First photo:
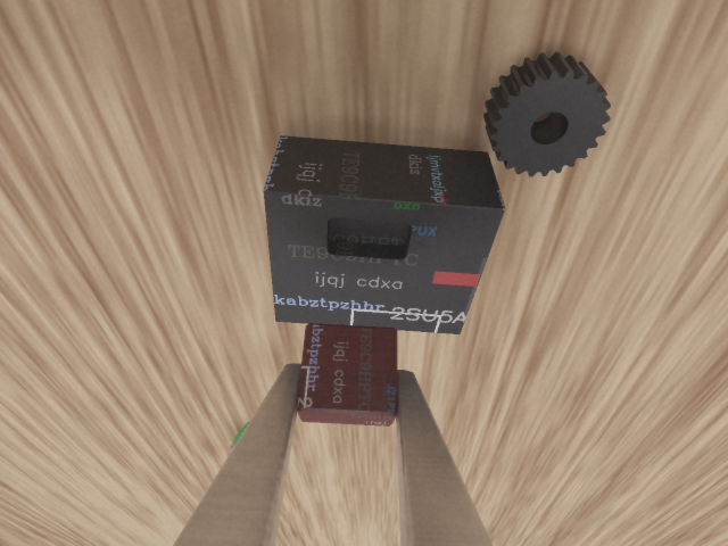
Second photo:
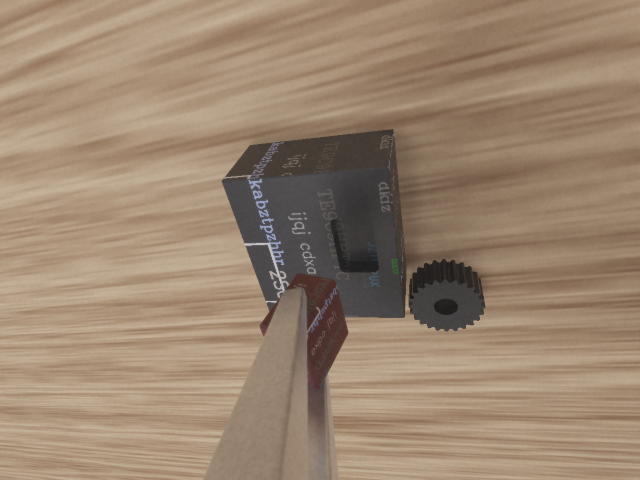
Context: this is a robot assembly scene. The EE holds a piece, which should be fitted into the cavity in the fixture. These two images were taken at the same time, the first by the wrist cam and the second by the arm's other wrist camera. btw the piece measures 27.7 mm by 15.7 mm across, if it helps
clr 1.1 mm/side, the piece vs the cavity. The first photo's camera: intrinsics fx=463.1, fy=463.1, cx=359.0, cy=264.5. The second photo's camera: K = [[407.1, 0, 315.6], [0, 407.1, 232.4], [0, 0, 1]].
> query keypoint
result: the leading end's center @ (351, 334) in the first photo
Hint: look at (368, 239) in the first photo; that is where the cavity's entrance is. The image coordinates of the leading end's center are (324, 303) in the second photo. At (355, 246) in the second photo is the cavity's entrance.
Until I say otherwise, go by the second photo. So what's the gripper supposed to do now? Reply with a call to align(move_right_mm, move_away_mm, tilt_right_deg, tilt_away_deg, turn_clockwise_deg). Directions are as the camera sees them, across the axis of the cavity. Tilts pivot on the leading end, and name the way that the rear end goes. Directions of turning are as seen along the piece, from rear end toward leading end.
align(7.1, 1.9, 14, -6, 1)
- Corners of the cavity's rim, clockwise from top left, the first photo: (327, 217), (413, 223), (406, 260), (326, 254)
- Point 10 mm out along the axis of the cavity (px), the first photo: (367, 258)
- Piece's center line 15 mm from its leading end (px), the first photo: (348, 381)
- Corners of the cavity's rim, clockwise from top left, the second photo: (329, 219), (371, 216), (379, 272), (340, 272)
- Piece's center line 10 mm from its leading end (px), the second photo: (311, 323)
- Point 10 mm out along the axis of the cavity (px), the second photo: (352, 261)
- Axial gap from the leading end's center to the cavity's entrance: 38.5 mm
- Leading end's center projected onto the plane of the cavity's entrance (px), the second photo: (340, 239)
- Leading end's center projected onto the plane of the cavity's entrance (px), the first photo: (356, 250)
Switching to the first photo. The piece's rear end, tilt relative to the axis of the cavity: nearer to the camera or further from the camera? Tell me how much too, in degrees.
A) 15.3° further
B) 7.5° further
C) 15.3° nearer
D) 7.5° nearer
A
